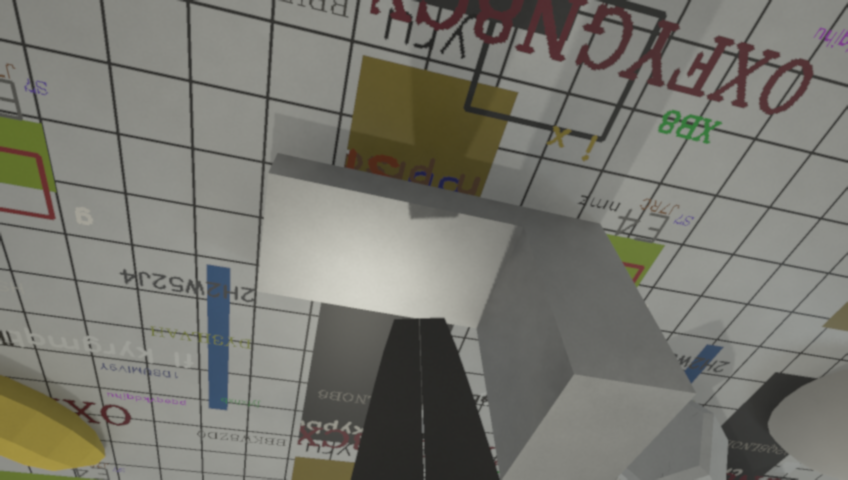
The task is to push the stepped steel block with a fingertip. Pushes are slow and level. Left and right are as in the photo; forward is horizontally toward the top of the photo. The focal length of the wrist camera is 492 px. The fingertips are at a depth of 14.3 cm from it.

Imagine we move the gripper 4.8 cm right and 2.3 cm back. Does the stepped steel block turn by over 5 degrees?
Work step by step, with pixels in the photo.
The push goes from (419, 332) to (568, 379).
In the photo, it goes mostly right.
The center of mass is at (499, 307). Projected to the push's height, it's at (506, 341).
The push's line passes below the center of mass.
Pushing right, below the center of mass, turns it counterclockwise.
Answer: Yes.

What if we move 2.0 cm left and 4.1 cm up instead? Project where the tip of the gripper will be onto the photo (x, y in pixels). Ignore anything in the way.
(332, 470)

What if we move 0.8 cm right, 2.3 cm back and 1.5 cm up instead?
(447, 422)

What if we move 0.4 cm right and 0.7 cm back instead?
(432, 347)

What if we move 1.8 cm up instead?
(421, 381)

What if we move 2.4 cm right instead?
(500, 330)

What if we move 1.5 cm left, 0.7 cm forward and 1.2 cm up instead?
(363, 348)
